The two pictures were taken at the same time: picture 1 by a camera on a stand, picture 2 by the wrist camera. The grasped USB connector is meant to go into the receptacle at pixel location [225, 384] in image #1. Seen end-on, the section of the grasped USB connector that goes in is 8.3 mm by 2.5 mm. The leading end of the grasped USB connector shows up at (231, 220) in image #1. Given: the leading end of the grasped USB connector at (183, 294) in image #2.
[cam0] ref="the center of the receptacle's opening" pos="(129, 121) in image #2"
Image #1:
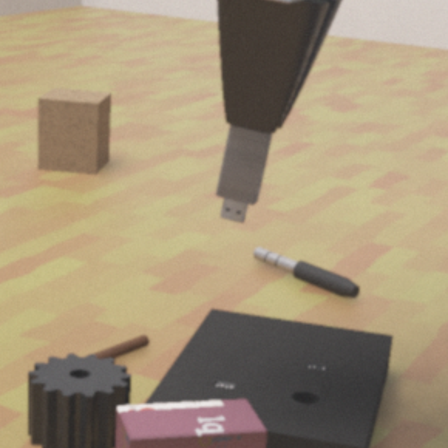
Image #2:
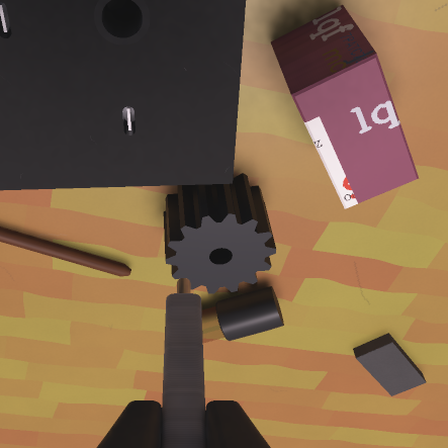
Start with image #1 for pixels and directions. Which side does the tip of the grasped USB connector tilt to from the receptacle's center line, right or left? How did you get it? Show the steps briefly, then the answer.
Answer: Tip at (231, 220)
20 mm back along its center line: (244, 159)
If it were straight, that would be at (236, 159)
The difference has a component of 8.5 px right
At about 3.18 px/mm, that's 8.5 / 3.18 = 2.7 mm
Its back end leans asin(2.7 / 20) = 8° that way, so its tip points left
Final answer: left

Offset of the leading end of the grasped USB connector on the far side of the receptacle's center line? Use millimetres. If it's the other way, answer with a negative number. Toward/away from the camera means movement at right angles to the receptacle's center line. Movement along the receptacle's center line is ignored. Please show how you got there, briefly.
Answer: Image #1: tip at (231, 220), receptacle at (225, 384)
Image #2: tip at (183, 294), receptacle at (129, 121)
Let g be the gap along the axis, d the offset away from image #1's camera, and s the offset to the right in image #1
s ≈ -1.9 mm
In image #1 it looks 52.6 mm out along the axis: 0.91 g + 0.42 d = 52.6
In image #2 it looks 11.4 mm across the axis (right is positive): -0.96 d - 0.28 s = 11.4
Solving: g = 63.0 mm, d = -11.3 mm
Final answer: -11.3

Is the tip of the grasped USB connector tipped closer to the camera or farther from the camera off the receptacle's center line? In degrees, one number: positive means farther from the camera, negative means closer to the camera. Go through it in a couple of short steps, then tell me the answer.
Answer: If it were straight, the grasped USB connector would be seen about 73° from end-on
It's seen about 75° from end-on
Its back end leans 75 - 73 = 2° farther from the camera, so its tip points closer to the camera
Final answer: -2
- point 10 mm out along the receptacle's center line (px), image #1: (227, 358)
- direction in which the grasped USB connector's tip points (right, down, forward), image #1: [-0.18, 0.93, 0.33]
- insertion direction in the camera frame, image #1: [-0.05, 0.94, 0.35]
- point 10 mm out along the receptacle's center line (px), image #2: (128, 141)
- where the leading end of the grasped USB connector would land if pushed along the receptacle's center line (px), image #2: (171, 119)
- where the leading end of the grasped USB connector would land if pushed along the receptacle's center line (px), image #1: (219, 398)
